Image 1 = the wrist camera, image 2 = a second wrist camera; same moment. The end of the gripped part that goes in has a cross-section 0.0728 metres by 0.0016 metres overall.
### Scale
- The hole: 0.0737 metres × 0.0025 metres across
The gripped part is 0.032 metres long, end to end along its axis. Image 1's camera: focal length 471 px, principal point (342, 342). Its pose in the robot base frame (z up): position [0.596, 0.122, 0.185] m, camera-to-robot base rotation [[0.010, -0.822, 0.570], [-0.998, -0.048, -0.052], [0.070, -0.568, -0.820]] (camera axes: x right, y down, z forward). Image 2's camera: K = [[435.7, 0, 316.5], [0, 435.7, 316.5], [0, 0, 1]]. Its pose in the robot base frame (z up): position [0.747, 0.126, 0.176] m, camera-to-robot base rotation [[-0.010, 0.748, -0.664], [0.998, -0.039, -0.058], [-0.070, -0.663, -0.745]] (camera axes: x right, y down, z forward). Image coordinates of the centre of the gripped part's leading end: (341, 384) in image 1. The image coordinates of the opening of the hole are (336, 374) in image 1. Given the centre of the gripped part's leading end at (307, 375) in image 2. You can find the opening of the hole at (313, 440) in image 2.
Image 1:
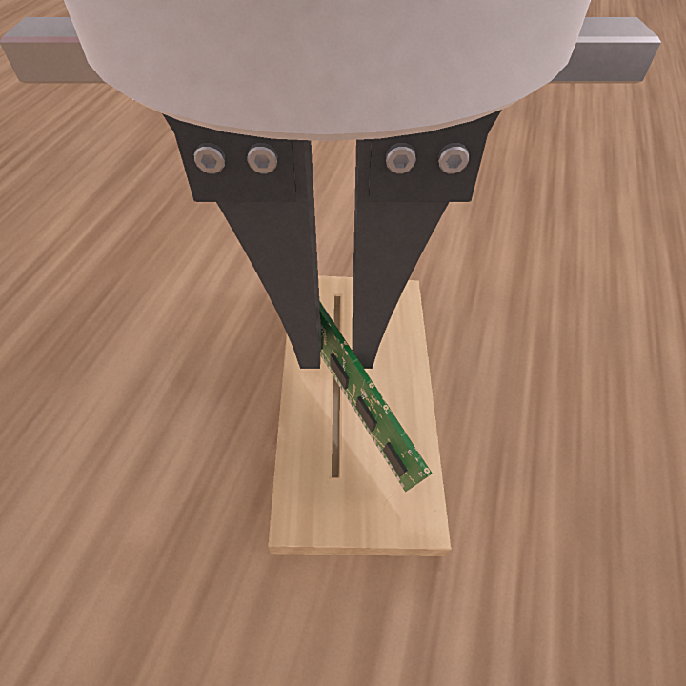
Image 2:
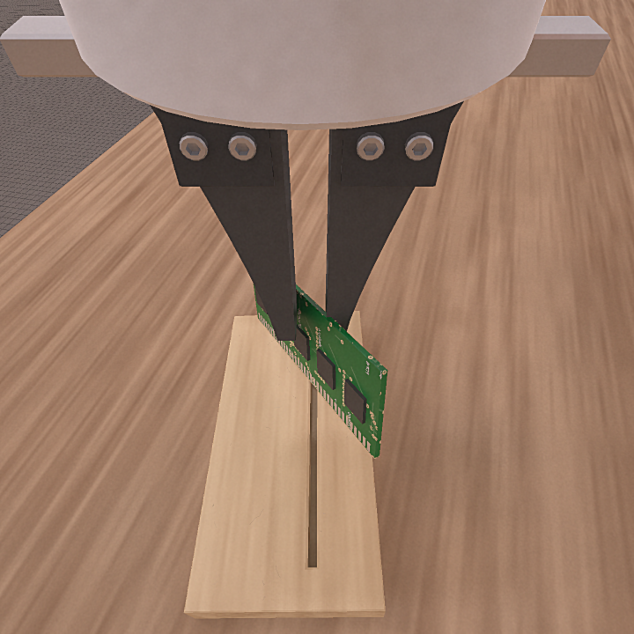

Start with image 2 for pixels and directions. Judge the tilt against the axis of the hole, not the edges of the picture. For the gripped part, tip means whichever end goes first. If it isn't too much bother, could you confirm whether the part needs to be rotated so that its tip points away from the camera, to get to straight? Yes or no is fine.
Yes
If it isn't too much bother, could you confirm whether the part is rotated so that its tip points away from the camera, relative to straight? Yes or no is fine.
No
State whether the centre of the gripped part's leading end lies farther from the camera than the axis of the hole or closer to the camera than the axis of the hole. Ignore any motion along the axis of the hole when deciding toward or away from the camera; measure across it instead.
farther
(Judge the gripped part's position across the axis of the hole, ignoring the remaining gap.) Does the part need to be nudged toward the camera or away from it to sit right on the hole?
Toward it
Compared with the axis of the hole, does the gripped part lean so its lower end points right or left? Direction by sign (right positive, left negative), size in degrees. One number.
-4
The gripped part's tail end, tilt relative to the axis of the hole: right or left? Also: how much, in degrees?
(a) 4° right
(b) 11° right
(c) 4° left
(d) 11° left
a
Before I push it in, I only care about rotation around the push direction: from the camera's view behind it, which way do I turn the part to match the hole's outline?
Clockwise
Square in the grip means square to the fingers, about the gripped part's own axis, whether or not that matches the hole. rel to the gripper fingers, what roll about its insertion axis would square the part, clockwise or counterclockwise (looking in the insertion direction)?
clockwise
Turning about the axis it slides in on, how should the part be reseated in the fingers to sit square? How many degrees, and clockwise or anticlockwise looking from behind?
31 degrees clockwise
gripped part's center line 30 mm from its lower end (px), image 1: (344, 346)
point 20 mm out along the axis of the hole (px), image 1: (340, 342)
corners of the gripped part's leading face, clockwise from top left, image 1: (285, 298), (289, 296), (406, 484), (402, 487)
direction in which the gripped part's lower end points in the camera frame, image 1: [-0.03, 0.40, 0.92]
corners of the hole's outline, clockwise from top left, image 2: (310, 352), (317, 352), (316, 563), (307, 564)
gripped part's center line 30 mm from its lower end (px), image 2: (303, 298)
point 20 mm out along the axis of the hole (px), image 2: (308, 409)
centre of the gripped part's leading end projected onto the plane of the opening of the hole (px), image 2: (312, 403)
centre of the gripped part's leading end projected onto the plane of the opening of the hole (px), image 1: (337, 410)
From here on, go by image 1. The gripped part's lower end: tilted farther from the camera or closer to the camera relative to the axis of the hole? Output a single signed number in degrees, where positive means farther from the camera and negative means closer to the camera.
12
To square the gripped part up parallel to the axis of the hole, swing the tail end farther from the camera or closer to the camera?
farther
